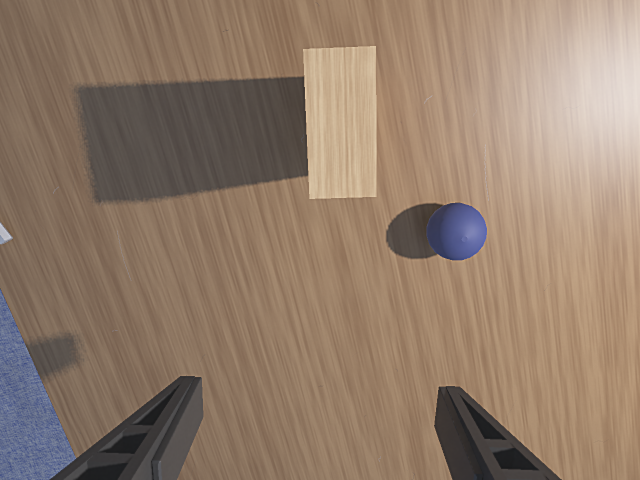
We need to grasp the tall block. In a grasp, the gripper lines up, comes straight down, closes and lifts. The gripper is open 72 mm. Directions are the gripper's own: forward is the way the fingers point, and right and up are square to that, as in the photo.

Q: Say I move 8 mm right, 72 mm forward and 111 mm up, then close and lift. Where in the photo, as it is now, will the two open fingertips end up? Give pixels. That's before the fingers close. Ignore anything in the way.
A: (261, 48) and (441, 54)

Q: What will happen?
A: It's held firmly, and lifts cleanly.
